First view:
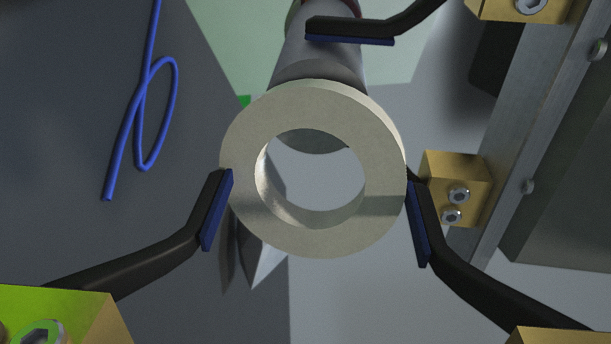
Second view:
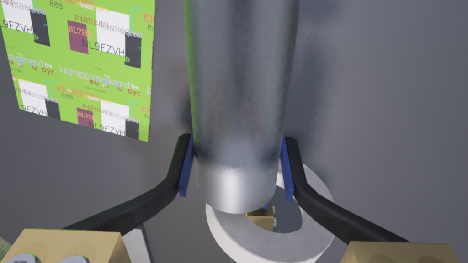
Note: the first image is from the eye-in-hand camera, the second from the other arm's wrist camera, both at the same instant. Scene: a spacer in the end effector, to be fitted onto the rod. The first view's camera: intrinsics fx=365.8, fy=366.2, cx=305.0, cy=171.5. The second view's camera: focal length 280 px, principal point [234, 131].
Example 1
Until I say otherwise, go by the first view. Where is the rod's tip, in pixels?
[316, 110]
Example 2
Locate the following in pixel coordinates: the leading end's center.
[315, 166]
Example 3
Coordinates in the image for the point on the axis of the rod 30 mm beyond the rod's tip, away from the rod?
[307, 196]
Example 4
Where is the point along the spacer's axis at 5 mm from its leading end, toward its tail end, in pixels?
[311, 175]
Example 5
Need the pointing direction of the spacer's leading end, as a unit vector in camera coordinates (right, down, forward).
[0.21, -0.43, 0.88]
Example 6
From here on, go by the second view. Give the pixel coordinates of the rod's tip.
[236, 182]
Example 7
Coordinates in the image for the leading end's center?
[274, 196]
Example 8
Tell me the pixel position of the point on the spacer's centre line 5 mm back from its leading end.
[269, 205]
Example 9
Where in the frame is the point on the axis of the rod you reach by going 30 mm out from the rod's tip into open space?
[234, 242]
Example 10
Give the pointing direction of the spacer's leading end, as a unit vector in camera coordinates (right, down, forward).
[0.20, -0.73, -0.66]
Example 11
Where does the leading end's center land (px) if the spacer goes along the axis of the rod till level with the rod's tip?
[275, 185]
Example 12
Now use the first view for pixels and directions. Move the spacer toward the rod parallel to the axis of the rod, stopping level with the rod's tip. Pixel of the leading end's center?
[316, 154]
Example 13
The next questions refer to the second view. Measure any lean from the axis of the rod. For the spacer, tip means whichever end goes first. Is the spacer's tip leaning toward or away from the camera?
It's leaning toward the camera.
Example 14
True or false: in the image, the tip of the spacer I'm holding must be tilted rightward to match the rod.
False
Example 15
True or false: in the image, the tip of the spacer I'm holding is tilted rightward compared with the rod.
True
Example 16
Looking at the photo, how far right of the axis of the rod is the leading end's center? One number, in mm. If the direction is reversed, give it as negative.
12.2
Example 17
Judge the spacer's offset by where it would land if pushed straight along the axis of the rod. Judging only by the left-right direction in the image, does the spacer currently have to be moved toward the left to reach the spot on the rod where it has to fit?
Yes
